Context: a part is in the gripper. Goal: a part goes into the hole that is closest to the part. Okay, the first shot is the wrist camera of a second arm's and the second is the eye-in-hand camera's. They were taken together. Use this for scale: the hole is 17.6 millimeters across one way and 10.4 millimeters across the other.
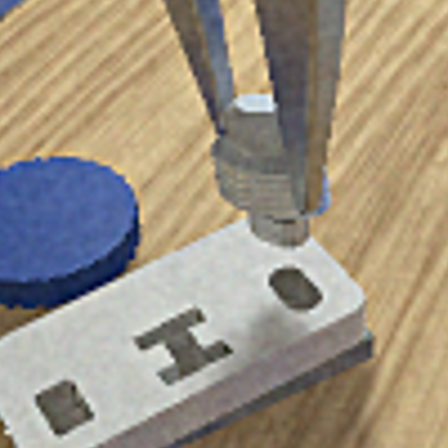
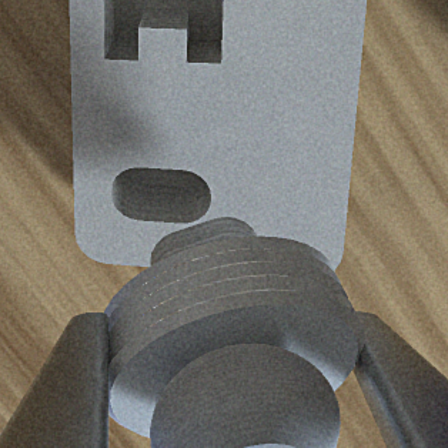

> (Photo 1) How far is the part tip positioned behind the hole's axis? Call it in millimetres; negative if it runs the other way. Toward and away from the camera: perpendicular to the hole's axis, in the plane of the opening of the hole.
7.2
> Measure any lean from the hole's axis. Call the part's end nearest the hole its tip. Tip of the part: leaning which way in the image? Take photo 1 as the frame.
Right
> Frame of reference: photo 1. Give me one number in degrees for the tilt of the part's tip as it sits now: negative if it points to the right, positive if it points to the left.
-4°
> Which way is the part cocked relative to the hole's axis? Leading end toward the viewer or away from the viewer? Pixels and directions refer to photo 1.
toward
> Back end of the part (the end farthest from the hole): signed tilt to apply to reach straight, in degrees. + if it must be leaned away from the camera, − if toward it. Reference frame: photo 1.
-7°
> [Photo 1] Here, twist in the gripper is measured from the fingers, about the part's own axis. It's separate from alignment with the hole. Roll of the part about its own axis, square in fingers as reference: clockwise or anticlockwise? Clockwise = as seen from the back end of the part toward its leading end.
anticlockwise
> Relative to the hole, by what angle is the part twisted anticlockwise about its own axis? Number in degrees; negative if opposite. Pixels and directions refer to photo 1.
20
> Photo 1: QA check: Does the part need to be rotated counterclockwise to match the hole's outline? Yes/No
No
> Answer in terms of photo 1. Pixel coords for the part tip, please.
(280, 233)
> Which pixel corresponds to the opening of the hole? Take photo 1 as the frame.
(295, 288)
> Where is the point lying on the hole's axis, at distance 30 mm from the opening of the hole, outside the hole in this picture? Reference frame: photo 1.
(288, 205)
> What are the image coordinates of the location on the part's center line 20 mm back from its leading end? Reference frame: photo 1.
(269, 170)
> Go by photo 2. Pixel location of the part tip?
(203, 250)
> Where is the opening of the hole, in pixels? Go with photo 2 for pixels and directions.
(160, 195)
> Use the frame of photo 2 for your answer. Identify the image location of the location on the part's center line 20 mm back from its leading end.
(224, 341)
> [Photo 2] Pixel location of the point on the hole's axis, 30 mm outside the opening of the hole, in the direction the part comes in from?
(145, 307)
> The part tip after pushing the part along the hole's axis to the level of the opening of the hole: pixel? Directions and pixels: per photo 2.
(204, 204)
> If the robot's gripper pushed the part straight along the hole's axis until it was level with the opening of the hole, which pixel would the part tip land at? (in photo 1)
(283, 269)
